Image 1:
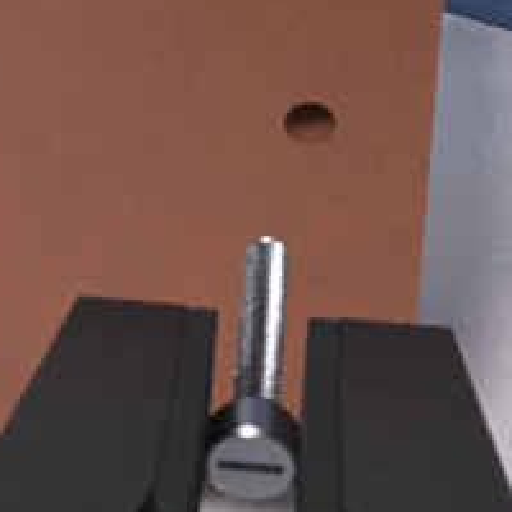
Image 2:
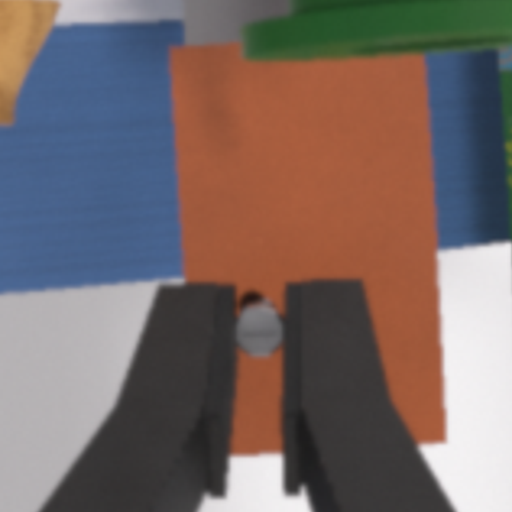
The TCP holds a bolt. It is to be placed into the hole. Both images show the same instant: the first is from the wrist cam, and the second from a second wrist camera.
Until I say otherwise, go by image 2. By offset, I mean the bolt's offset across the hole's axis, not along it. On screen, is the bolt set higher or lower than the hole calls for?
higher

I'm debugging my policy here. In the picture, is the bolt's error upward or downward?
Upward

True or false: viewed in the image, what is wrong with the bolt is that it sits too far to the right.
True
